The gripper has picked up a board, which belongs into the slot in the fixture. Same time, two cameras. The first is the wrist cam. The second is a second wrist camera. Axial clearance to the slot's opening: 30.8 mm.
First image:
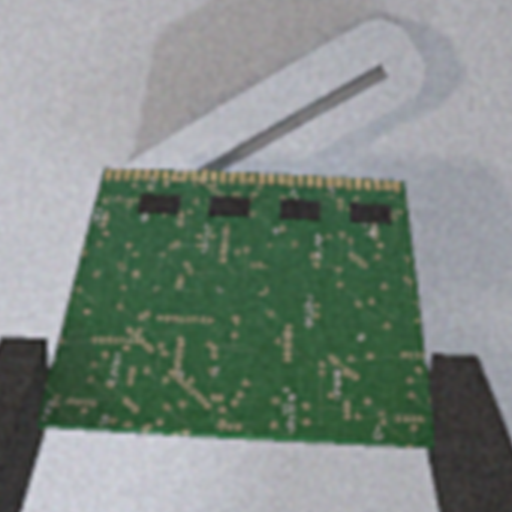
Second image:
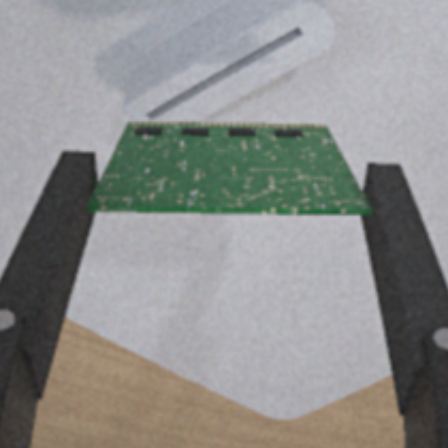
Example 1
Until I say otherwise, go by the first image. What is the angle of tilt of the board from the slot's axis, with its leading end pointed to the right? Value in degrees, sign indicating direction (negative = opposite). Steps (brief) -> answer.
Leading end at (253, 174)
50 mm back along its center line: (240, 349)
If it were straight, that would be at (225, 254)
The difference has a component of 14.0 px to the right
At about 6.05 px/mm, that's 14.0 / 6.05 = 2.3 mm
Its back end leans asin(2.3 / 50) = 3° that way, so its leading end points to the left
So: -3
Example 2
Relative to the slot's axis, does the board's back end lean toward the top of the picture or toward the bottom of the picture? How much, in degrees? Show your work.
Leading end at (253, 174)
50 mm back along its center line: (240, 349)
If it were straight, that would be at (225, 254)
The difference has a component of 103.4 px toward the bottom of the picture
At about 5.6 px/mm, that's 103.4 / 5.6 = 18.5 mm
Its back end leans asin(18.5 / 50) = 22° that way, so its leading end points toward the top of the picture
So: Down, 22 degrees
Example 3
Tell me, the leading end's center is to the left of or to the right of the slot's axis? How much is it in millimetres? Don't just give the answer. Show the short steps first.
Leading end at (253, 174), slot at (266, 137)
Gap along the axis ≈ 30.8 mm
Pushed straight in, it lands at (265, 142)
Its miss has a component of 1.1 px to the left
Scale that way ≈ 4.15 px/mm
Offset = 1.1 / 4.15 = 0.3 mm
So: Left, 0.3 mm
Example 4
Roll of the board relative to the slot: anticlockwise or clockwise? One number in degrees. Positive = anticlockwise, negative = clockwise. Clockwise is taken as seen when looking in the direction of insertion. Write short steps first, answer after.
Across its leading end, its midline runs from (109, 170) to (399, 182)
Matched to the slot, that would run from (139, 232) to (382, 112)
So it's rolled about 34° clockwise
So: -34
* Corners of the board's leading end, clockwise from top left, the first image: (108, 167), (399, 179), (398, 185), (109, 173)
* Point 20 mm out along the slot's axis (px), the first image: (259, 156)
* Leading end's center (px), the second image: (227, 124)
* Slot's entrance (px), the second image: (221, 75)
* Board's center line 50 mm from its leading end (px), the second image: (229, 180)
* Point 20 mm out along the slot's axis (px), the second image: (224, 108)
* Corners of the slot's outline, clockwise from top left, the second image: (144, 114), (298, 26), (303, 34), (151, 121)
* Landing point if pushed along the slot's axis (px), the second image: (222, 72)
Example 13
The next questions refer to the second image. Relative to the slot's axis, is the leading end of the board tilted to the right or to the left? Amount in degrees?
Right, 1 degree
